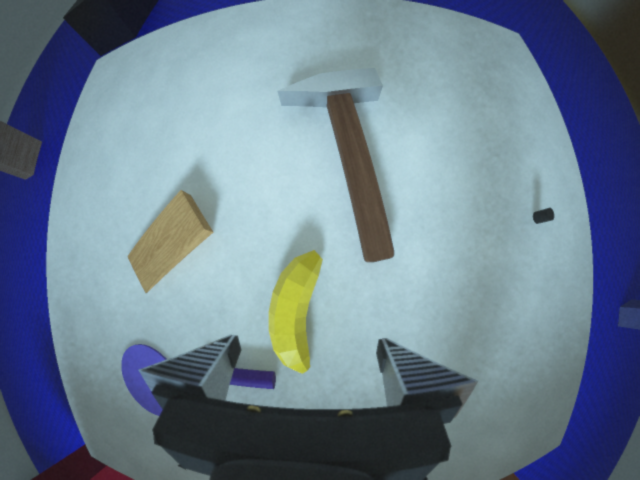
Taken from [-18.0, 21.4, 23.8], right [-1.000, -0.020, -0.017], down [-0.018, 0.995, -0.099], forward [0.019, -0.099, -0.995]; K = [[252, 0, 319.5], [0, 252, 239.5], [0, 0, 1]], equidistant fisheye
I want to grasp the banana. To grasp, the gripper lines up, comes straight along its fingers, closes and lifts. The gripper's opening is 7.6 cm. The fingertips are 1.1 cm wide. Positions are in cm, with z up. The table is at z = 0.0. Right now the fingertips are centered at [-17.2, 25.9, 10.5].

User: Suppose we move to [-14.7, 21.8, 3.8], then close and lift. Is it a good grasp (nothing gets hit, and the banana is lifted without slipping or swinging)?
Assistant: No
